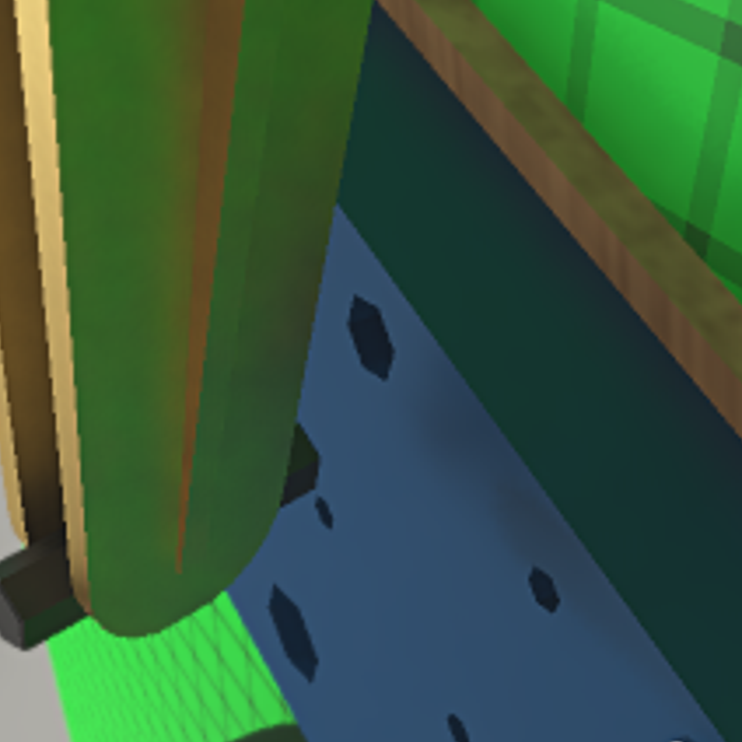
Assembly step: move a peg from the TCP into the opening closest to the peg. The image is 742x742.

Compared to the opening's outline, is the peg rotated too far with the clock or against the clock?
against
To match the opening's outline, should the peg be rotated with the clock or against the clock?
with
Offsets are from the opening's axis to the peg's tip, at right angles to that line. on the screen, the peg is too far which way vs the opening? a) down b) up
a
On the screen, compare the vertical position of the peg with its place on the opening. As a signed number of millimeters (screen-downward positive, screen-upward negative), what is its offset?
+8.5 mm
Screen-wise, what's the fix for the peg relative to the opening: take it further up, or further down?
Take it further up on the screen.
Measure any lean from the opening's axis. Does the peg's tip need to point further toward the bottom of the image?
Yes
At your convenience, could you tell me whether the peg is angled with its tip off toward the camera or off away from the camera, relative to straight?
Away
